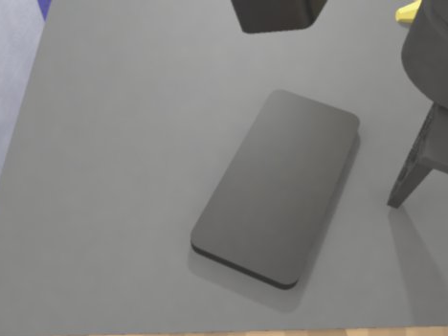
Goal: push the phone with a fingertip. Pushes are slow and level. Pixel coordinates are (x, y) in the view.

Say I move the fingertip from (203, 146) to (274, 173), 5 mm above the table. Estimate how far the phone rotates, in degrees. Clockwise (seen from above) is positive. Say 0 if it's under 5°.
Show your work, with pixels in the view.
In the view, it goes mostly right.
The center of mass is at (282, 177).
The push's line passes through the center of mass.
Pushing right, through the center of mass, slides it with almost no turn.
Answer: 0
